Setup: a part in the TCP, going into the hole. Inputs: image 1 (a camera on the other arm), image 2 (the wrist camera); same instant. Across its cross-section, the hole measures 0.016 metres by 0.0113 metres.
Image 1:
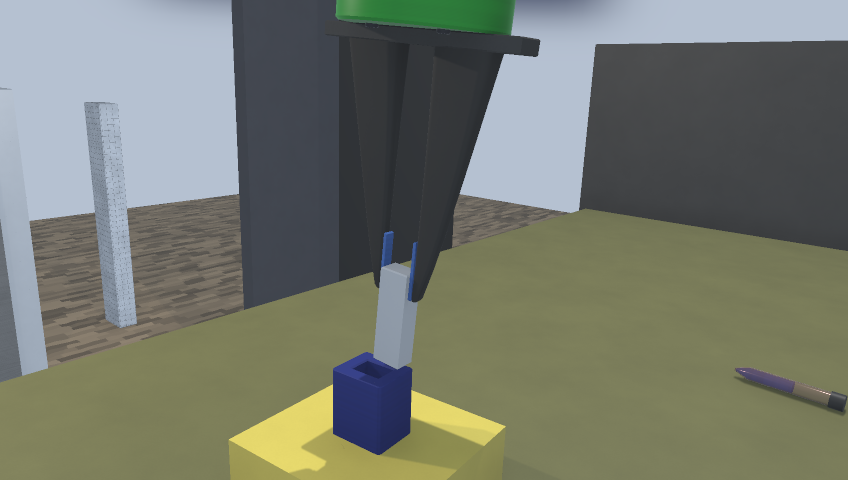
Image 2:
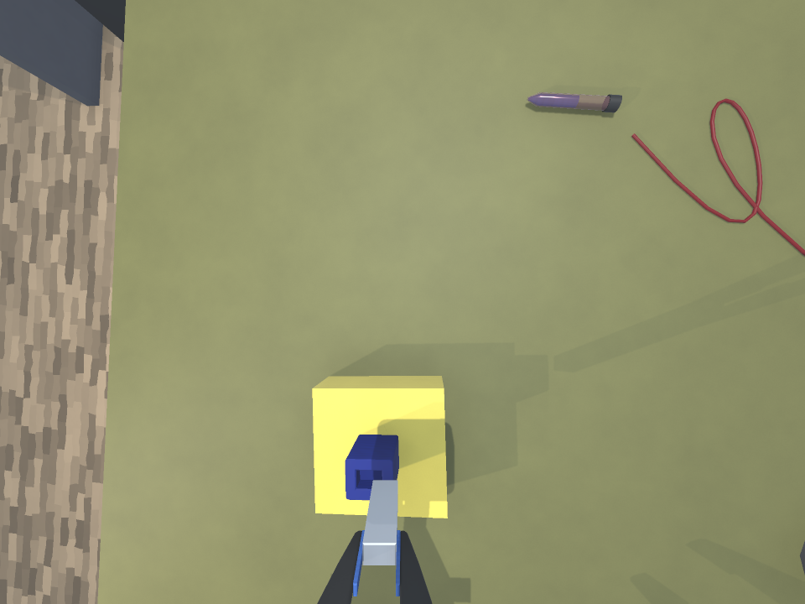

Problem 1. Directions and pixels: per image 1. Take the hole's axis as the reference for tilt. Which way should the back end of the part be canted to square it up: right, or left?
It should be canted left.
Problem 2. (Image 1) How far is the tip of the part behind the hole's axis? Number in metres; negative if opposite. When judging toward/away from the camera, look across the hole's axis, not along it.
-0.007
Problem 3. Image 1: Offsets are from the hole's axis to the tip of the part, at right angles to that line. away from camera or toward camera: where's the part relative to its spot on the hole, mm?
toward camera, 7 mm
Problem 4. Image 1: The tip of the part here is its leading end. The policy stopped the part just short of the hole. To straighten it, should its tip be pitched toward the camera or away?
Its tip should be pitched toward the camera.
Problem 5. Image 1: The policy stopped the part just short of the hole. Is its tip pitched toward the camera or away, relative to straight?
Its tip is pitched away from the camera.
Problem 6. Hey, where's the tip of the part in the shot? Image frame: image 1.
[392, 360]
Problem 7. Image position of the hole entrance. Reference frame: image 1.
[372, 368]
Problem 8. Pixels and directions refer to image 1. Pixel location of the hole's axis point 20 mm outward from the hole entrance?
[373, 328]
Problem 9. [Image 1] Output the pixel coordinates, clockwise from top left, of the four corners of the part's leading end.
[375, 358], [387, 352], [409, 363], [397, 369]
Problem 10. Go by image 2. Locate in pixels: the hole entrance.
[369, 480]
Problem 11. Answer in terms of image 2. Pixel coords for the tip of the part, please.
[385, 487]
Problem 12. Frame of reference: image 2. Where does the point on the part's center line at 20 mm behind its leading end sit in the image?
[383, 513]
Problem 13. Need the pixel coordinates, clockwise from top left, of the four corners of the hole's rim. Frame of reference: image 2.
[355, 470], [381, 471], [382, 490], [356, 489]
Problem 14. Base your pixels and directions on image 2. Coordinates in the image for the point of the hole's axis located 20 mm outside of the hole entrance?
[361, 502]
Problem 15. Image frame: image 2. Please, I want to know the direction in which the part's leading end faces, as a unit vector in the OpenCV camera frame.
[0.00, 0.00, 1.00]
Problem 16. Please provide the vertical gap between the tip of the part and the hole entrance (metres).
0.007
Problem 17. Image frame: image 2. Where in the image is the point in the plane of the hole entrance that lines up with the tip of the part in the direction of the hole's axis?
[387, 480]
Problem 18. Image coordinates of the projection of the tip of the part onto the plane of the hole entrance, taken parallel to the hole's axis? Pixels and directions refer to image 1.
[391, 375]
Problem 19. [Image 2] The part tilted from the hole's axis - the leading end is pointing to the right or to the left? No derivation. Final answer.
left
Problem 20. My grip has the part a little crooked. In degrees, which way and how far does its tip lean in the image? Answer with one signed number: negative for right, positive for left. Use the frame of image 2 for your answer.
5°
